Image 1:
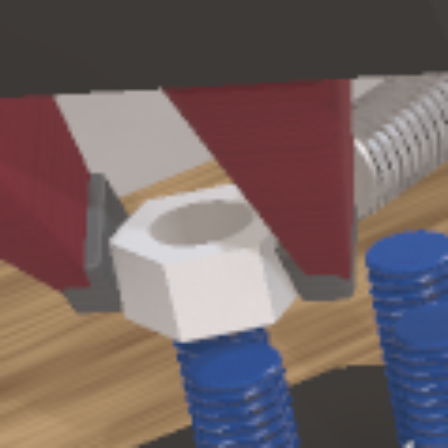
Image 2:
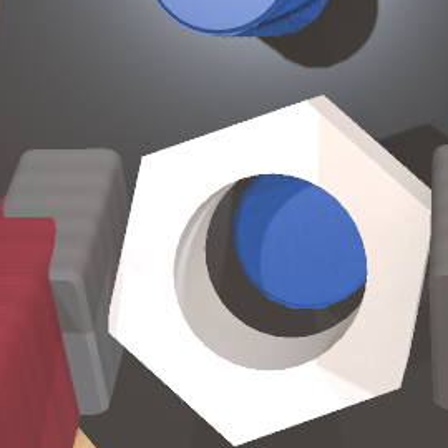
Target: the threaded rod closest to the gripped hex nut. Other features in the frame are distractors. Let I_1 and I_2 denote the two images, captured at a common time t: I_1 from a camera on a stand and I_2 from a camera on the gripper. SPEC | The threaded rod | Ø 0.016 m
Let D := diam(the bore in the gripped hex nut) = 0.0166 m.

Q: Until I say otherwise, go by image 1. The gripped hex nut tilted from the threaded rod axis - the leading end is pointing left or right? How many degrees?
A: right, 1°
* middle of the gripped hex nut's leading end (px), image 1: (218, 301)
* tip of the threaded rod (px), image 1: (233, 362)
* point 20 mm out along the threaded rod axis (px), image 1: (209, 248)
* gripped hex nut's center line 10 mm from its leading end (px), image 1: (205, 243)
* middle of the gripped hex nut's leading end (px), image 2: (292, 248)
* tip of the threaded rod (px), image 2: (308, 232)
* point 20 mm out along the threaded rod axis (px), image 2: (281, 262)
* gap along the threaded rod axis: 11 mm
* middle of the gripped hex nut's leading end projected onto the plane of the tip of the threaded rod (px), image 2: (306, 233)
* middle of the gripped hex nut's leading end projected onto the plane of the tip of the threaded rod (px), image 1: (231, 362)

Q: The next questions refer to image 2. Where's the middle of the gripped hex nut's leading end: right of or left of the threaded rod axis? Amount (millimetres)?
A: 0 mm
